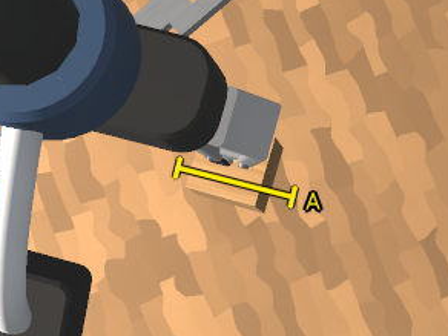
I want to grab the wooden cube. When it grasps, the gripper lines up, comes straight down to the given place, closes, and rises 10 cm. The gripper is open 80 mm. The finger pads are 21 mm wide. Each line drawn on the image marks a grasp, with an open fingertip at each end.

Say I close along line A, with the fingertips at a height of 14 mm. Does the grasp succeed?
Yes.
